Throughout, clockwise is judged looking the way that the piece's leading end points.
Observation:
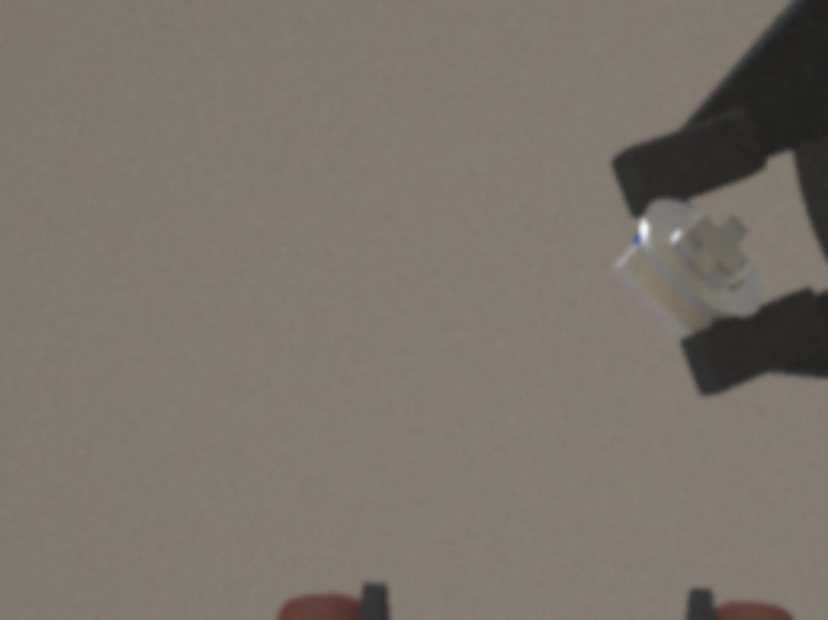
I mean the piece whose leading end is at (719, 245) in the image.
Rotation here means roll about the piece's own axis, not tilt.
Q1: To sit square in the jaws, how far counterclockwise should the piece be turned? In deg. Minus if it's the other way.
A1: 24.1
